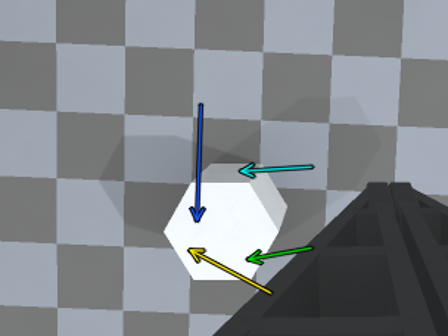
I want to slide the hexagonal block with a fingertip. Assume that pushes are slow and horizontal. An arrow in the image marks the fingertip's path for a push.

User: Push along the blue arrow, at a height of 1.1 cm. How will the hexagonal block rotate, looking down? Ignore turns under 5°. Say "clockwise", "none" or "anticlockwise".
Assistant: anticlockwise
